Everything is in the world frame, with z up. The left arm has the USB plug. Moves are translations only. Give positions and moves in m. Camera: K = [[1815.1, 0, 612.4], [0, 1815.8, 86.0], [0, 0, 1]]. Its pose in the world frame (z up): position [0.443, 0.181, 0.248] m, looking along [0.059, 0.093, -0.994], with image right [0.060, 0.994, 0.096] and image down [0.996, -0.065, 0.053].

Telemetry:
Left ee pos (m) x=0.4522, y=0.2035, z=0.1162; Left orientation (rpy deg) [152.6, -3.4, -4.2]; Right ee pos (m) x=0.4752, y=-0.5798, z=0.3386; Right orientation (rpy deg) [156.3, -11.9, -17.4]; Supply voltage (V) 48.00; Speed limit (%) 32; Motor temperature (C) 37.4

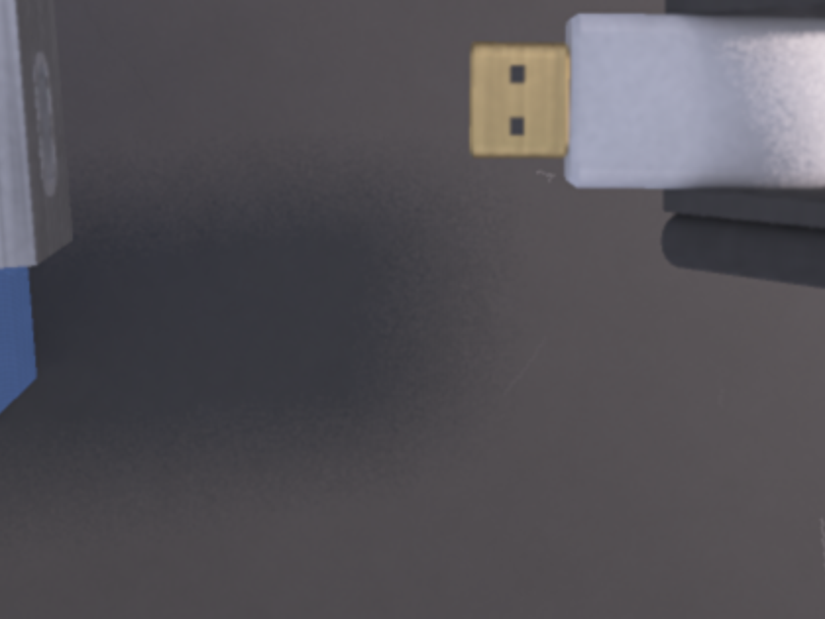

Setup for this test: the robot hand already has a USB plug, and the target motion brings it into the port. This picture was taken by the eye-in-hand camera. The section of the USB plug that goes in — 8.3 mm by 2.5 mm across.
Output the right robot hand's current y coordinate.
-0.5798 m
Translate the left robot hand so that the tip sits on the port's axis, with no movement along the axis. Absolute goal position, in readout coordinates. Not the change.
x=0.4521, y=0.2035, z=0.1144
